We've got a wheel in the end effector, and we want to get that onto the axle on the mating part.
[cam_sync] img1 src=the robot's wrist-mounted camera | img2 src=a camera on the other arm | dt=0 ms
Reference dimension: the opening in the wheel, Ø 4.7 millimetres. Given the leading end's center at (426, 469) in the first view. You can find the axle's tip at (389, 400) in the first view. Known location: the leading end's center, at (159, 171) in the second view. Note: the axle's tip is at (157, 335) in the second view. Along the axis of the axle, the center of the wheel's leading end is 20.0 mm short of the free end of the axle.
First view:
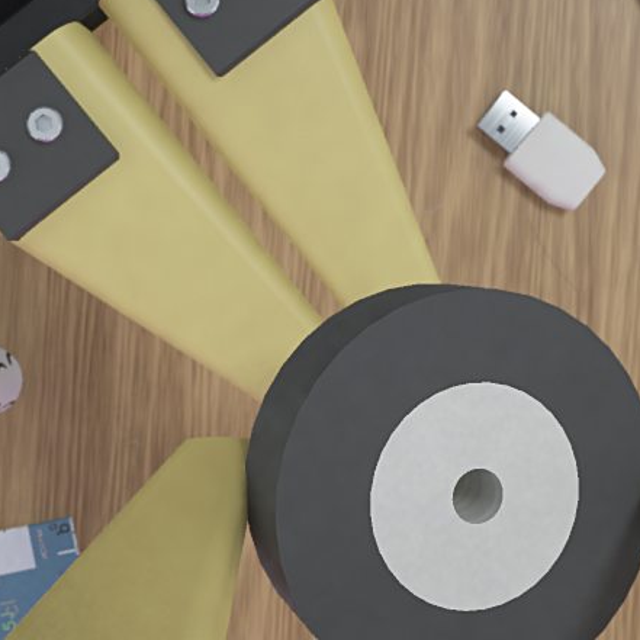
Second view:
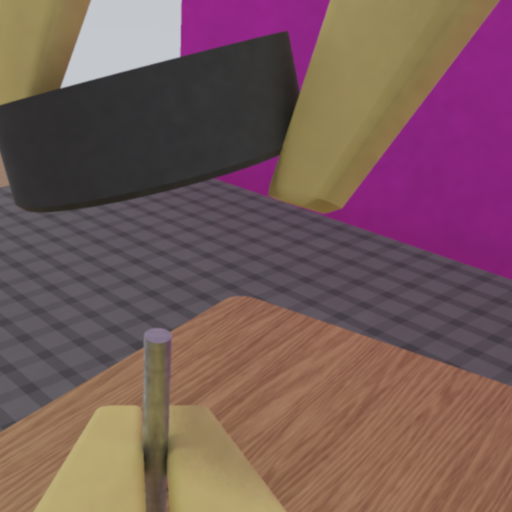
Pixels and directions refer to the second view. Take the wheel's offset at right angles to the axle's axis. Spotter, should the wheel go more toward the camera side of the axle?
Yes
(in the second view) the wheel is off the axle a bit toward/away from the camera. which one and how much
away, 5 mm
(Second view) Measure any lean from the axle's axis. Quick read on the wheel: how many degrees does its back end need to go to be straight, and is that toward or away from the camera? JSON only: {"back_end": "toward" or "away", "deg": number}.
{"back_end": "toward", "deg": 13}
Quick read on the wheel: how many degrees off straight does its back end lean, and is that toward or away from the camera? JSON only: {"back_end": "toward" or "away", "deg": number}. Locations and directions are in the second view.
{"back_end": "away", "deg": 13}
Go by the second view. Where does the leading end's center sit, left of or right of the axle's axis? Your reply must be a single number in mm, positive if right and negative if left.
0
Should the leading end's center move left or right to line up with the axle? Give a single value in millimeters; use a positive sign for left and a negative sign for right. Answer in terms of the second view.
0
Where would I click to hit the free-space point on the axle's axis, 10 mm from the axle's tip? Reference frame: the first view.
(390, 412)
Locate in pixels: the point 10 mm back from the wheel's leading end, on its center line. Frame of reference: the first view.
(468, 491)
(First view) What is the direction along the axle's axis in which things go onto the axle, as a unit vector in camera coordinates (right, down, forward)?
[-0.02, 0.03, 1.00]
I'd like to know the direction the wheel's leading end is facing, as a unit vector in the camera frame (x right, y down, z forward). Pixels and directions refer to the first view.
[-0.35, 0.01, 0.94]
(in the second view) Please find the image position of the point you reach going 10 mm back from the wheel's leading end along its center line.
(139, 88)
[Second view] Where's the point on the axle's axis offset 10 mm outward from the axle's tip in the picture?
(159, 265)
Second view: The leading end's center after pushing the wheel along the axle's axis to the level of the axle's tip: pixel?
(156, 313)
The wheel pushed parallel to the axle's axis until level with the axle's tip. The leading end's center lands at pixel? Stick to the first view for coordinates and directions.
(419, 438)
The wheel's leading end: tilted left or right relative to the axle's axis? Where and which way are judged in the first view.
Left
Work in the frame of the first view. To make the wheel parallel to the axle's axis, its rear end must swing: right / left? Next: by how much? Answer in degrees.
19 deg left
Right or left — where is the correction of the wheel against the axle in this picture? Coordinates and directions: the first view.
Left
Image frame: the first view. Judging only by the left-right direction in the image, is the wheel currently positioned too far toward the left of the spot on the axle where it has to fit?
No
